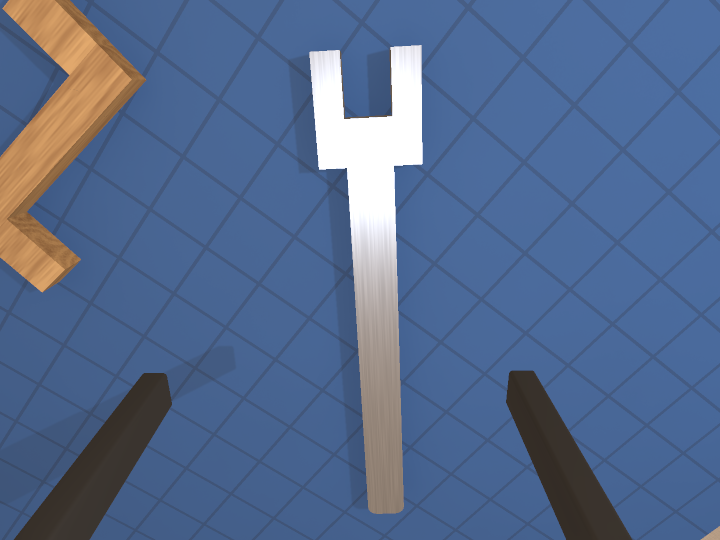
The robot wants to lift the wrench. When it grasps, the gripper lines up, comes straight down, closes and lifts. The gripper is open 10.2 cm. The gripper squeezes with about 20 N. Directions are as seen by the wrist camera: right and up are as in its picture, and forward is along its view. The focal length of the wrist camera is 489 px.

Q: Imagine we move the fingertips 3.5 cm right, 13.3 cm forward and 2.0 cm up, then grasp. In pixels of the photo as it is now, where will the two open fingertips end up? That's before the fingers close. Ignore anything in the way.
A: (320, 298) and (498, 297)

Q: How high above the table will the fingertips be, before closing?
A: 0.5 cm

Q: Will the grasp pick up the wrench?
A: Yes.

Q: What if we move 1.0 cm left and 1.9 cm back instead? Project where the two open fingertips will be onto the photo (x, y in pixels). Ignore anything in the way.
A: (103, 407) and (491, 405)

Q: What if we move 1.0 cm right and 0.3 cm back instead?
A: (198, 392) and (542, 389)
